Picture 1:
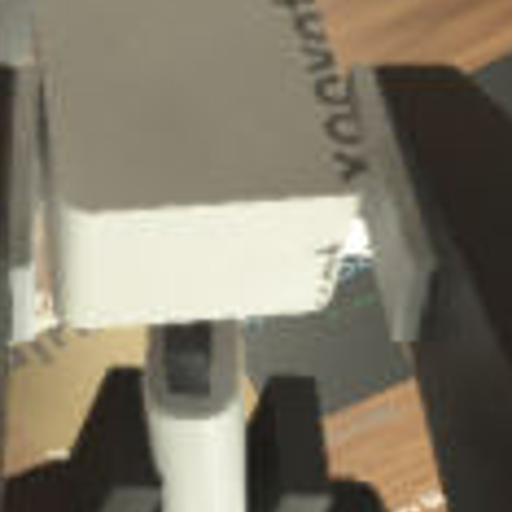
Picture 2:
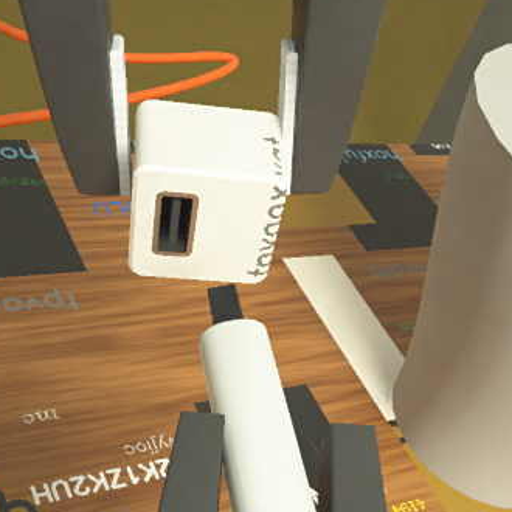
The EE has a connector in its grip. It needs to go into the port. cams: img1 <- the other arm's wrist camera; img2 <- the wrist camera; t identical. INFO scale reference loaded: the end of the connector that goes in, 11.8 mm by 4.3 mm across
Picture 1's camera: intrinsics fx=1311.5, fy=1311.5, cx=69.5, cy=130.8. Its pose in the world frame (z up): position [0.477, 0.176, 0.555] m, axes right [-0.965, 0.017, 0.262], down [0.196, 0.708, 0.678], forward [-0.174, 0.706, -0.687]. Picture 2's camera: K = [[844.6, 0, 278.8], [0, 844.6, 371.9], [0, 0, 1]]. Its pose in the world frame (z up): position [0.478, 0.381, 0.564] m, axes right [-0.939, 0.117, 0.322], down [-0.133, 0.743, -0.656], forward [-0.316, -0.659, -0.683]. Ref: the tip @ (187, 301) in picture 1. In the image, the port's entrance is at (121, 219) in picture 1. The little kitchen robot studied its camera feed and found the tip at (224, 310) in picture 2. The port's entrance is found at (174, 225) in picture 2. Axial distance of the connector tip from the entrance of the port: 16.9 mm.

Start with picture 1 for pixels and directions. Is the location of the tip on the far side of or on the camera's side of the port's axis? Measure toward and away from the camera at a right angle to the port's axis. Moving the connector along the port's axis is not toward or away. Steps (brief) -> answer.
Picture 1: tip at (187, 301), port at (121, 219)
Picture 2: tip at (224, 310), port at (174, 225)
Let g be the gap along the axis, d the offset away from picture 1's camera, and s the offset to the right in picture 1
s ≈ 7.4 mm
In picture 1 it looks 7.8 mm out along the axis: 0.59 g - 0.8 d + 0.04 s = 7.8
In picture 2 it looks 13.0 mm out along the axis: 0.69 g + 0.72 d - 0.13 s = 13.0
Solving: g = 17.0 mm, d = 3.1 mm
=> Far side
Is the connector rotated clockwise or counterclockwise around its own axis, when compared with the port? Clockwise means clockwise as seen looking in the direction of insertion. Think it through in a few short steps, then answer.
Across its tip, its midline runs from (166, 301) to (208, 302)
Matched to the port, that would run from (166, 305) to (208, 298)
So it's rolled about 13° counterclockwise
=> Counterclockwise
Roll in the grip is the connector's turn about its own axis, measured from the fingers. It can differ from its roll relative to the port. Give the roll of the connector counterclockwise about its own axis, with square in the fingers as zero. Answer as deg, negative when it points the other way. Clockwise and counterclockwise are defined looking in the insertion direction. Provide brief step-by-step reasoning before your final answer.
Across its tip, its midline runs from (166, 301) to (208, 302)
Square in the fingers, that would run from (166, 303) to (208, 300)
So it's rolled about 7° counterclockwise
=> 7
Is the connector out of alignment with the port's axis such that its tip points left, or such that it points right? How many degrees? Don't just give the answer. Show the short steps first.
Tip at (187, 301)
50 mm back along its center line: (207, 511)
If it were straight, that would be at (152, 507)
The difference has a component of 55.5 px right
At about 7.62 px/mm, that's 55.5 / 7.62 = 7.3 mm
Its tail end leans asin(7.3 / 50) = 8° that way, so its tip points left
=> Left, 8°
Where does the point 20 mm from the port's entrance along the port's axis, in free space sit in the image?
(111, 334)
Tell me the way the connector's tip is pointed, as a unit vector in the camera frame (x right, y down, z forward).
[-0.12, -0.65, -0.75]
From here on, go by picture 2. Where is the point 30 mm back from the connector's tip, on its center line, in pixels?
(262, 471)
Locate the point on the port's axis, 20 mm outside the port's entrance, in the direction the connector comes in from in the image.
(174, 316)
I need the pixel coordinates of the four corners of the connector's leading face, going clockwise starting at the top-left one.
(206, 287), (234, 282), (240, 331), (214, 336)
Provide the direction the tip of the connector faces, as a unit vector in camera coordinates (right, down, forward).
[-0.21, -0.78, 0.59]
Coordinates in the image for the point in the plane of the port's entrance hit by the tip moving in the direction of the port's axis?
(221, 234)
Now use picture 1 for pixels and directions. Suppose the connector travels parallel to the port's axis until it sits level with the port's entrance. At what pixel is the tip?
(204, 203)
